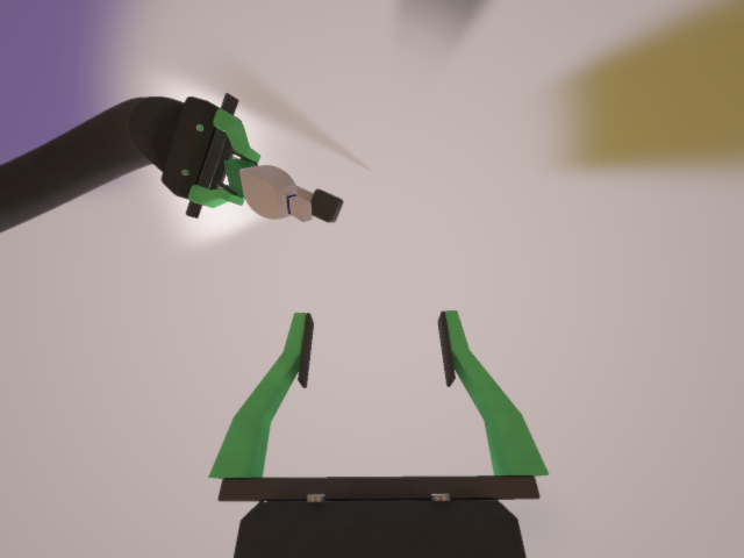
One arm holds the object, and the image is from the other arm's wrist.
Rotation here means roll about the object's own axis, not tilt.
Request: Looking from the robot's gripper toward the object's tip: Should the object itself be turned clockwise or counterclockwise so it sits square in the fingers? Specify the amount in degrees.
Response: 31 degrees counterclockwise
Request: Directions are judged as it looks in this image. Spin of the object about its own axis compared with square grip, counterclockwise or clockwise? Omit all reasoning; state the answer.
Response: counterclockwise
